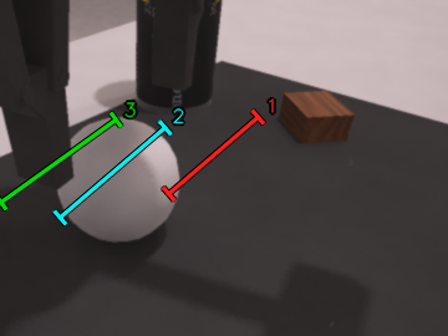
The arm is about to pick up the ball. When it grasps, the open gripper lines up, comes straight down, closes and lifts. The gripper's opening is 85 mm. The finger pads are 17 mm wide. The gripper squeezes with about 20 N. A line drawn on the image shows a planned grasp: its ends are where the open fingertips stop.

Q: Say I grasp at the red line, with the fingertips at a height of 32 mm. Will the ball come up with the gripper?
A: No.
